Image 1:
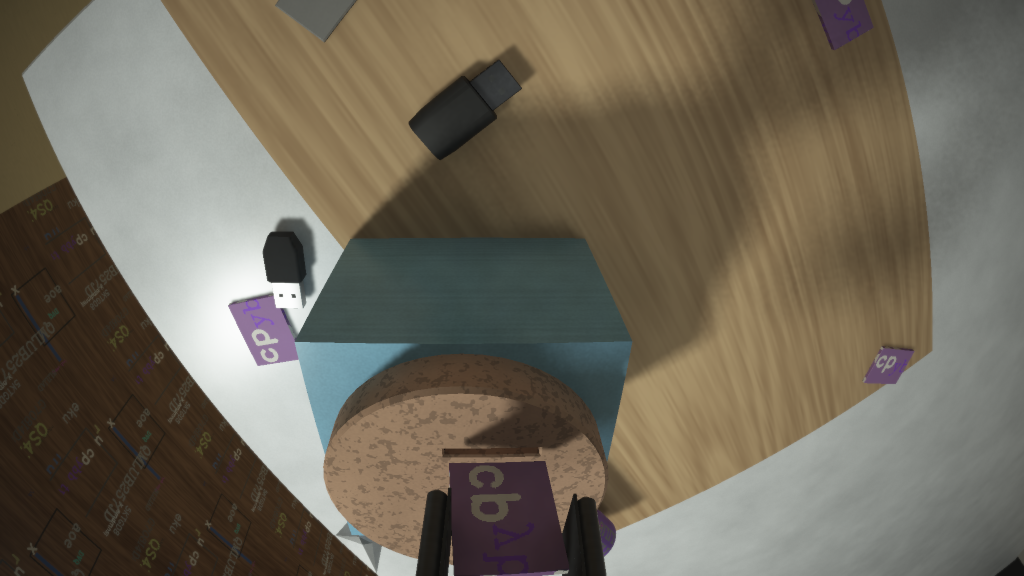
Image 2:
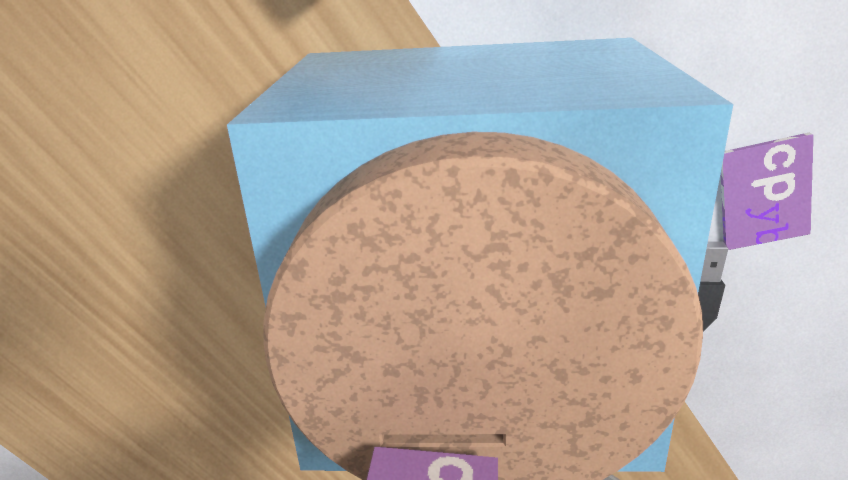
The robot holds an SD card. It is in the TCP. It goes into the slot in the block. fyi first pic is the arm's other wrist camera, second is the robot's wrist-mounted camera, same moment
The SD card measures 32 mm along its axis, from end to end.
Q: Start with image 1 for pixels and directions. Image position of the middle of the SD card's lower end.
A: [497, 464]
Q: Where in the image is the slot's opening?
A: [492, 452]
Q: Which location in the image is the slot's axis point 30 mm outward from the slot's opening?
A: [496, 552]
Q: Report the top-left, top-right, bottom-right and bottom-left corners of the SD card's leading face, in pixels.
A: [448, 462], [545, 460], [544, 465], [448, 468]
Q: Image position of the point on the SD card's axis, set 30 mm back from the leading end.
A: [511, 568]
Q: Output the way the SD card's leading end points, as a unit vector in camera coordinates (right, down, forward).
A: [-0.11, -0.48, 0.87]
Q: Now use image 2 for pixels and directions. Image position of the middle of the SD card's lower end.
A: [435, 455]
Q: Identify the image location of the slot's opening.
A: [442, 440]
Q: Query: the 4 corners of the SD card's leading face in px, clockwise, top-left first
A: [374, 445], [498, 456], [497, 464], [375, 453]
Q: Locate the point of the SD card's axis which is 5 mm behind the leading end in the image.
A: [433, 475]
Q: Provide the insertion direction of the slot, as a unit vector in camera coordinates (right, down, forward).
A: [0.05, -0.47, 0.88]
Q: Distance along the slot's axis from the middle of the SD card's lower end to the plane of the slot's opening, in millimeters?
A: 3.9 mm
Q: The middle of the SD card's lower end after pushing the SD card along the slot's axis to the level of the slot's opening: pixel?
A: [436, 440]
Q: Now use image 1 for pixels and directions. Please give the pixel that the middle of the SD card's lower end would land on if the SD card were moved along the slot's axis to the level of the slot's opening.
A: [496, 453]
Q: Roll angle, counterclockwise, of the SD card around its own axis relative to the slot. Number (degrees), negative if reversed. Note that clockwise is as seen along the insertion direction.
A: -3.2
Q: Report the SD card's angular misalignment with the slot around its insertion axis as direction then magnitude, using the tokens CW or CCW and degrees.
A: CW 3.2
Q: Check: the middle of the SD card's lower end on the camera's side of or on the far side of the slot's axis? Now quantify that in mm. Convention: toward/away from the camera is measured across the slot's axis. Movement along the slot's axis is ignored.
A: far side, 0.2 mm
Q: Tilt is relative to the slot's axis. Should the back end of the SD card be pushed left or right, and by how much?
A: Left, 3.5°
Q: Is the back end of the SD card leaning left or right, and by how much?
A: Right, 3.5°
